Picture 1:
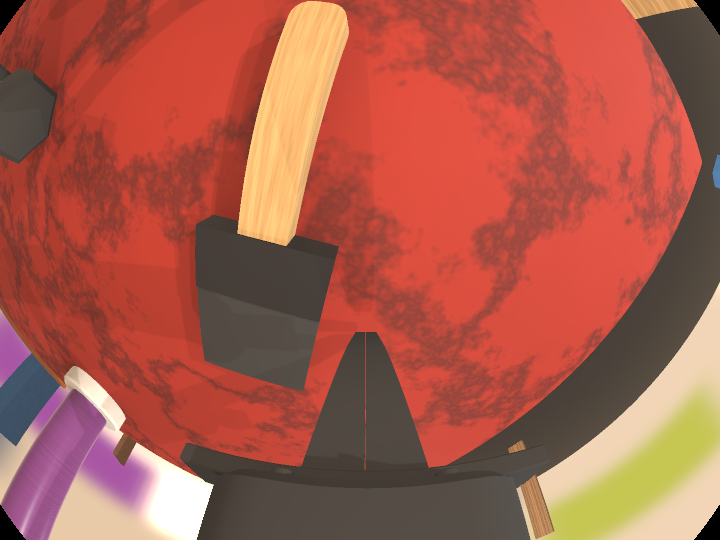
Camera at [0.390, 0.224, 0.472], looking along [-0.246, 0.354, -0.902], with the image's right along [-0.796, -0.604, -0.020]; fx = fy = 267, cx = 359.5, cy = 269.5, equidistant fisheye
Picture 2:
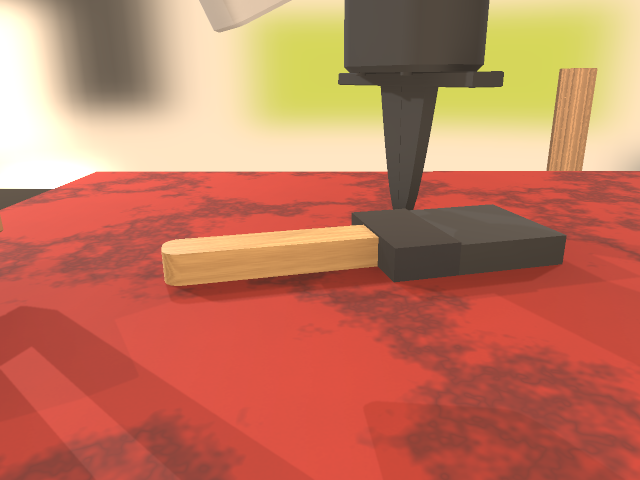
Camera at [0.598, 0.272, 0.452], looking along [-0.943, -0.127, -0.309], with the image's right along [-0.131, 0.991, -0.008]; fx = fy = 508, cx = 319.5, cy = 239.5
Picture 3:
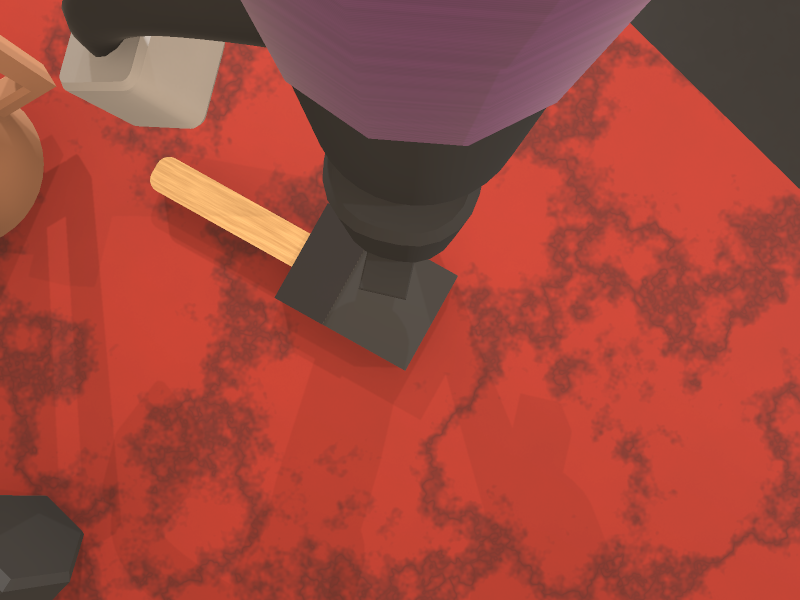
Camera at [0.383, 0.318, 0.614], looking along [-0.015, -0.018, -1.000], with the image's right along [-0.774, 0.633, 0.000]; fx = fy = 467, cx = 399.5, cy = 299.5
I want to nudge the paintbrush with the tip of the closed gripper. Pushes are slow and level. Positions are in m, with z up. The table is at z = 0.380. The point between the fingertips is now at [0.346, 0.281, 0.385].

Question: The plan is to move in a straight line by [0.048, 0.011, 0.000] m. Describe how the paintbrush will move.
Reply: It slides, and turns clockwise by about 20° (seen from above).

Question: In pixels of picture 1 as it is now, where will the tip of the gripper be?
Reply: [254, 291]

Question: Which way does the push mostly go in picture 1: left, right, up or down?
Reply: left

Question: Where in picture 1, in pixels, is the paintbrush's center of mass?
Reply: [263, 257]

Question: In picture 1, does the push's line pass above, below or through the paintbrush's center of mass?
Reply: Below it

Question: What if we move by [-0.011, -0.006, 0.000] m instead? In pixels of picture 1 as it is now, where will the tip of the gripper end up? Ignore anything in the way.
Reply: [395, 339]

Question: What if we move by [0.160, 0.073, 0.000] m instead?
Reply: [77, 255]

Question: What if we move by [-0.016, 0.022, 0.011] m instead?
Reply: [363, 396]

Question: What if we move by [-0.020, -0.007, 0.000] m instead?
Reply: [412, 346]
